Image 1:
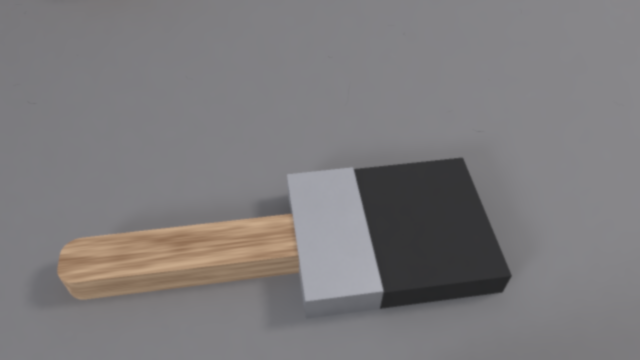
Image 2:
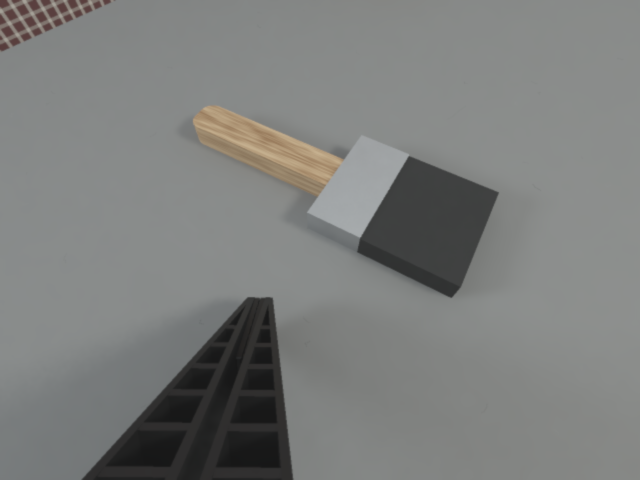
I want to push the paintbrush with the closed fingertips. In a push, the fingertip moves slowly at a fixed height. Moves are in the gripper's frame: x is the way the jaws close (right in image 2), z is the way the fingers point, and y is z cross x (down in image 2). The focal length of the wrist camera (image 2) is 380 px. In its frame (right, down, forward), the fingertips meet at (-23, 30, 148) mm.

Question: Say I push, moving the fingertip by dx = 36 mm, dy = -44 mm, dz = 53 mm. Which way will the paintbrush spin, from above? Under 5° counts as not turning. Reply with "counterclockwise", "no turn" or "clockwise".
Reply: clockwise
